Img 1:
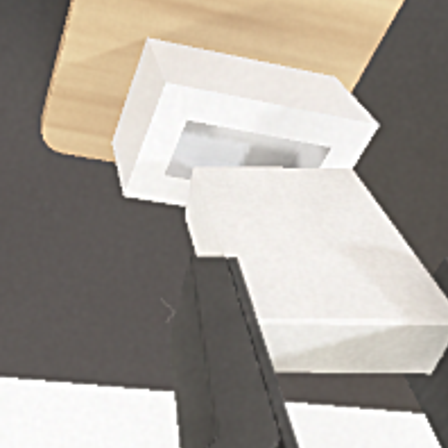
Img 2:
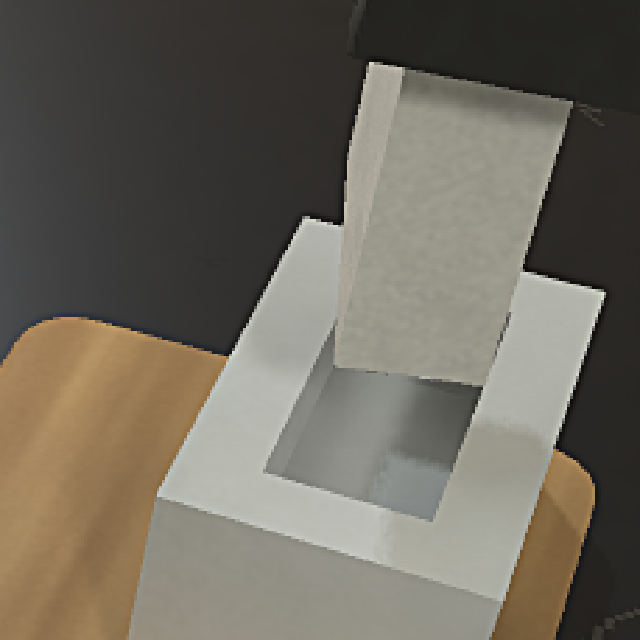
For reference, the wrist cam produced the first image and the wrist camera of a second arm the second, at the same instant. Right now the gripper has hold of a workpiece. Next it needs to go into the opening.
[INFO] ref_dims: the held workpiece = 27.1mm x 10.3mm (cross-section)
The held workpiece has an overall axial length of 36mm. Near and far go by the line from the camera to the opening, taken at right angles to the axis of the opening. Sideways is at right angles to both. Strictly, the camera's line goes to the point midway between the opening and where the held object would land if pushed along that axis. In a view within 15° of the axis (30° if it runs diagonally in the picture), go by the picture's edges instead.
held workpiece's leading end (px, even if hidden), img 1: (264, 190)
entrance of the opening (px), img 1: (246, 161)
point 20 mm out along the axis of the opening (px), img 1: (281, 227)
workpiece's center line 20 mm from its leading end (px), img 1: (302, 266)
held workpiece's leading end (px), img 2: (410, 269)
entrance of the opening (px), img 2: (393, 388)
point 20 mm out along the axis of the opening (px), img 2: (456, 168)
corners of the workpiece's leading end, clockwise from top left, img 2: (352, 168), (473, 181), (475, 385), (340, 367)
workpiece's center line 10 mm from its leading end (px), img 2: (440, 156)
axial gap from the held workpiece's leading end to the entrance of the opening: 11 mm
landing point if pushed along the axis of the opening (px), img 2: (377, 388)
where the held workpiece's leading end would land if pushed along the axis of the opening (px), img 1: (246, 156)
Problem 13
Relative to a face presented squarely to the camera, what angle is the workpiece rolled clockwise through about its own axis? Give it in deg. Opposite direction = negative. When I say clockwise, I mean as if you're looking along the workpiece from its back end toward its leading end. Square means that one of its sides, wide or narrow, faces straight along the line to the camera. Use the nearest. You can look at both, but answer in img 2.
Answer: -7.3
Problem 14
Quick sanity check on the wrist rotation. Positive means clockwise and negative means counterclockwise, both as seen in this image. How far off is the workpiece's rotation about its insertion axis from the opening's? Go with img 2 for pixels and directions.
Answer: -12.4°
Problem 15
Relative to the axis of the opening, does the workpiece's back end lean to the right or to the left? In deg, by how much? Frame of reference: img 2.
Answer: 0.7° left
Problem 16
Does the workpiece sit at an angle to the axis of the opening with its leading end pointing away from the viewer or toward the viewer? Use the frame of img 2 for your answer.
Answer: away
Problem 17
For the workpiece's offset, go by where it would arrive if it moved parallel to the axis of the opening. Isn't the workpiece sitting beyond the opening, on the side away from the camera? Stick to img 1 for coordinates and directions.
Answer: No
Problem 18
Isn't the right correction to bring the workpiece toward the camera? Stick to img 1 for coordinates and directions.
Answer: No
